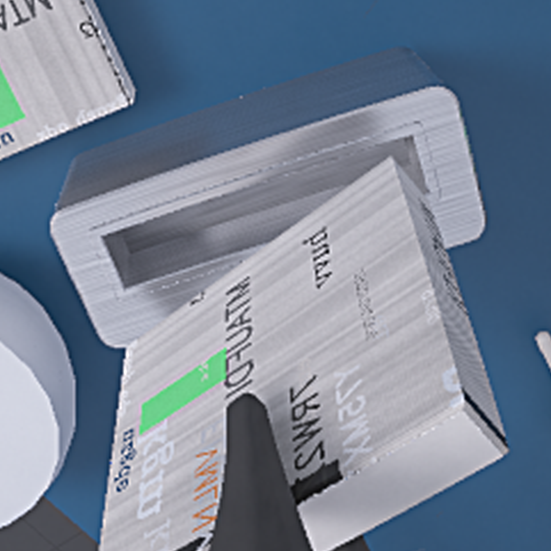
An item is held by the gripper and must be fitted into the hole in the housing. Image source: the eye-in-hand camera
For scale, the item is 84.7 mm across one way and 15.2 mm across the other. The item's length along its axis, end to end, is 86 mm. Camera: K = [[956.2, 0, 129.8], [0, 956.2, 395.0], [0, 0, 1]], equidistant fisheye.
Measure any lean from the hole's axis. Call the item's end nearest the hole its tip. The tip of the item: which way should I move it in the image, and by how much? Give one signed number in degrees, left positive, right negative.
3°

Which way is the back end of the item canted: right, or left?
It's canted left.

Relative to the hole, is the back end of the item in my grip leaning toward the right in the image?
No

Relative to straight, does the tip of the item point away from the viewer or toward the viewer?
toward

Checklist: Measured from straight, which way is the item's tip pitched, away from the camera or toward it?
The tip is pitched 7° toward the camera.

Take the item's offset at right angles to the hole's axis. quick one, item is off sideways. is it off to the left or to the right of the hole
to the left

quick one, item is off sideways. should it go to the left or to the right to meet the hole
to the right

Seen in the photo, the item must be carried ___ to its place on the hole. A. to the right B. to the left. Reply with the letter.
A

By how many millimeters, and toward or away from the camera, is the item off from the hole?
7.4 mm away from the camera.

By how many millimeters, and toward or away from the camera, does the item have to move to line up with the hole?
7.4 mm toward the camera.

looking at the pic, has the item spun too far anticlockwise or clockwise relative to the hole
anticlockwise

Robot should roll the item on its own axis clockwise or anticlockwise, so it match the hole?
clockwise
